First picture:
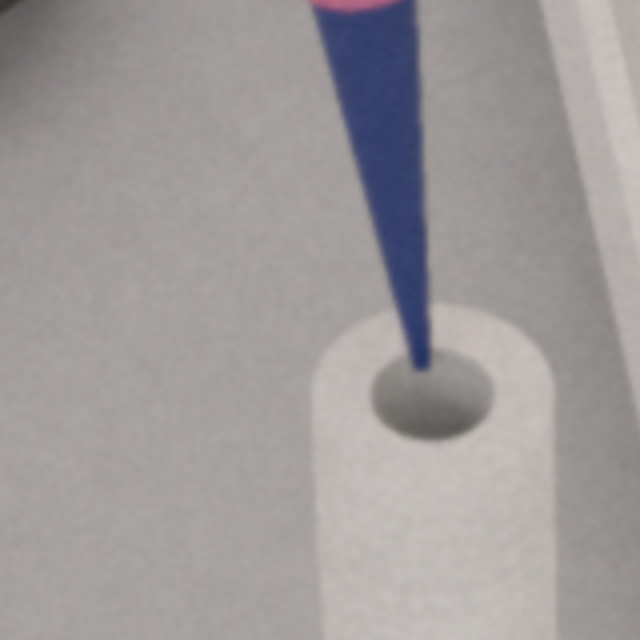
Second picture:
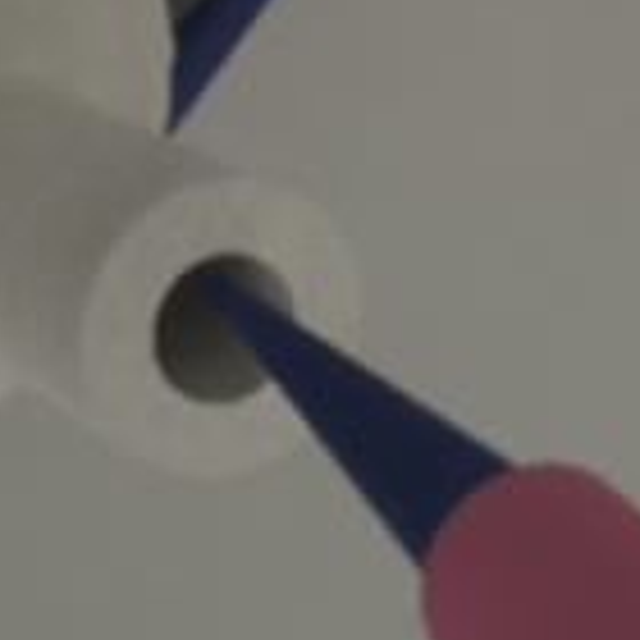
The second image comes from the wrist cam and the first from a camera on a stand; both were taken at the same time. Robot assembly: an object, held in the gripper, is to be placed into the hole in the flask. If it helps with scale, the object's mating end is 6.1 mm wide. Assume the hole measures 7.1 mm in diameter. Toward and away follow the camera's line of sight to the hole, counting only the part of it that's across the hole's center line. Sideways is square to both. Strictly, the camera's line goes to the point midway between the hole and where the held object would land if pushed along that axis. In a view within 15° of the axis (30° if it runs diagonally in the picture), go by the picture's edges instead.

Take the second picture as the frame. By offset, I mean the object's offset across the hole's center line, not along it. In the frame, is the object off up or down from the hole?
up
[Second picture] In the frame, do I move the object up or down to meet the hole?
down
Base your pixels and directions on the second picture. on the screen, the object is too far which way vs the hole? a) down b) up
b
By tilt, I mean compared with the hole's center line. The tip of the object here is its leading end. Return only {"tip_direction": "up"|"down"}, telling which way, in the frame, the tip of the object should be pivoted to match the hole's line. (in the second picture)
{"tip_direction": "down"}
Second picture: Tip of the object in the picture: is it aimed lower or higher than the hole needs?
higher
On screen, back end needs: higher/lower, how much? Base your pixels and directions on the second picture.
Higher, 6°
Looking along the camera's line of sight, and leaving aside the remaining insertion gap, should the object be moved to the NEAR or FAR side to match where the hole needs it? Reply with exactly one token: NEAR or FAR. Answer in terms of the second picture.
FAR
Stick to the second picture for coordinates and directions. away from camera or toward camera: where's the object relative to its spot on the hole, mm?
toward camera, 1.6 mm
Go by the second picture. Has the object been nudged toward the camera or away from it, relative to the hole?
Toward it
